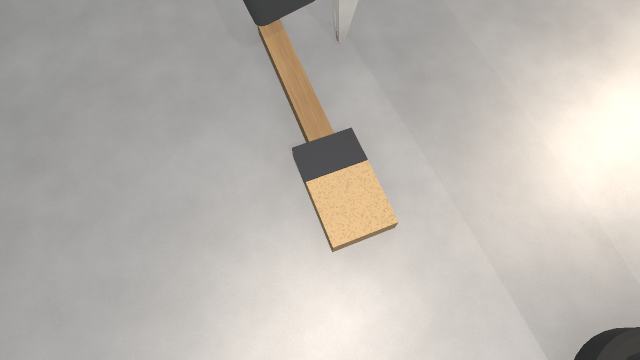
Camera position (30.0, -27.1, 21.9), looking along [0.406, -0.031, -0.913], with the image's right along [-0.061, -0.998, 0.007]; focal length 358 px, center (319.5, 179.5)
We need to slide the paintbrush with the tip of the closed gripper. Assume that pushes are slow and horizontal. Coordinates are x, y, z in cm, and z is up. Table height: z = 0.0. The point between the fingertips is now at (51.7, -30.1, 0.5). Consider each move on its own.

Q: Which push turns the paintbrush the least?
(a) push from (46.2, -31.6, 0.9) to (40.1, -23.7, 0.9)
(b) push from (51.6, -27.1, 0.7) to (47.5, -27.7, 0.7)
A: (b)
